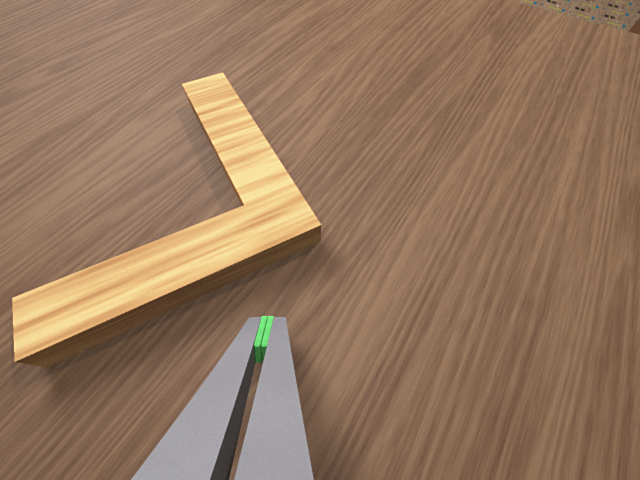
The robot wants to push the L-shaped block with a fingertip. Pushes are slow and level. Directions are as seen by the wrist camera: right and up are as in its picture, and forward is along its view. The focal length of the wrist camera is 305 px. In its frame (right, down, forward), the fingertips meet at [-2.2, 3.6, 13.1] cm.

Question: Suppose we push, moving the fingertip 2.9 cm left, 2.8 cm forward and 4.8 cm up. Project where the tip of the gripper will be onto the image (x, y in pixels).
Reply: [221, 216]

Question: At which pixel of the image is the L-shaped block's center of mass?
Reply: [211, 198]

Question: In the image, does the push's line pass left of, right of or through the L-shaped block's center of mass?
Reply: Through it

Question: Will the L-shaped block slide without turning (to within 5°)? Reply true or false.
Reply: true
